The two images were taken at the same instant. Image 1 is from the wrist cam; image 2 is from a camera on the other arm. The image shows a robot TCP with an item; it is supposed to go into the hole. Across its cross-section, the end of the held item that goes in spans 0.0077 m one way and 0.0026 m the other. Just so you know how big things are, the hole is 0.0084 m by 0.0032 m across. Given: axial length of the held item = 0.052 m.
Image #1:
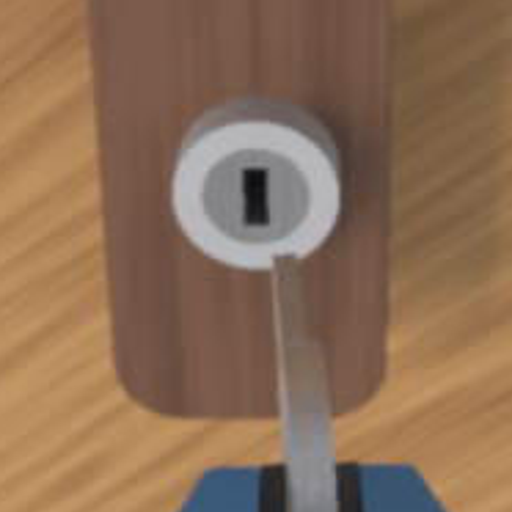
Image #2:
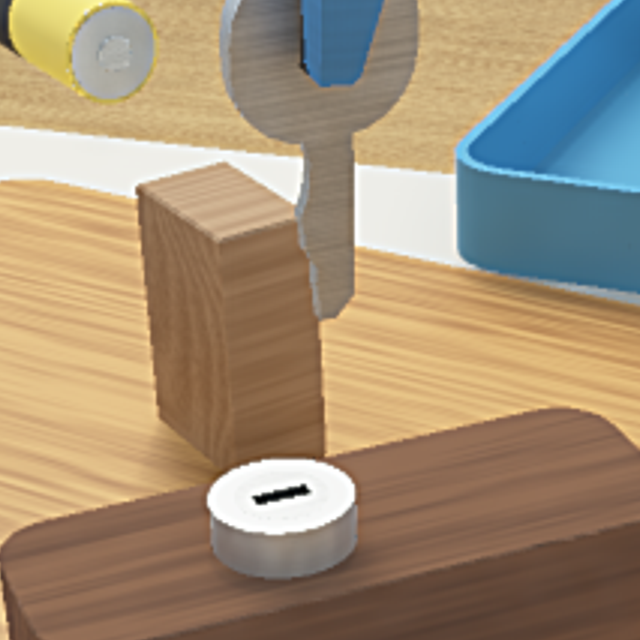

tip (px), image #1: [283, 270]
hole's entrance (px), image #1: [255, 196]
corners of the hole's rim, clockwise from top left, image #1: [242, 167], [268, 167], [269, 226], [243, 226]
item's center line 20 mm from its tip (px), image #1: [294, 373]
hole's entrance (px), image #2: [281, 495]
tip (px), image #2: [325, 314]
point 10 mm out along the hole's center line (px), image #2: [277, 433]
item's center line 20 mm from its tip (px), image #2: [322, 179]
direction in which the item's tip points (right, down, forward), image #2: [0.00, 0.78, 0.63]
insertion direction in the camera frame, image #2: [0.04, 0.83, 0.56]
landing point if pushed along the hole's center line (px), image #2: [334, 500]
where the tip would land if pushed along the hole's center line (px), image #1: [292, 151]
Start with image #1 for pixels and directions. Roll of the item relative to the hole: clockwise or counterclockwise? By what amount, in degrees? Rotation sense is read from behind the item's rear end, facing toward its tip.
1 degree counterclockwise
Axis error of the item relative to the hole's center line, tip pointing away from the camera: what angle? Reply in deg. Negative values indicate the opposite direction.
1
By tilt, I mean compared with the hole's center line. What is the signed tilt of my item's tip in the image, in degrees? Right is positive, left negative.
-5°
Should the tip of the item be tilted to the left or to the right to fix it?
The tip should be tilted to the right.
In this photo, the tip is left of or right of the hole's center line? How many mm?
4 mm right
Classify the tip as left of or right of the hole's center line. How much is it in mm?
4 mm right
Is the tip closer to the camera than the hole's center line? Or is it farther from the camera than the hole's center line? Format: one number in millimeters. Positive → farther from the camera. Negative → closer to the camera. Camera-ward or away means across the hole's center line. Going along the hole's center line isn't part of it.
-7
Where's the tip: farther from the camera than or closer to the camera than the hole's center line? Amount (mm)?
7 mm closer
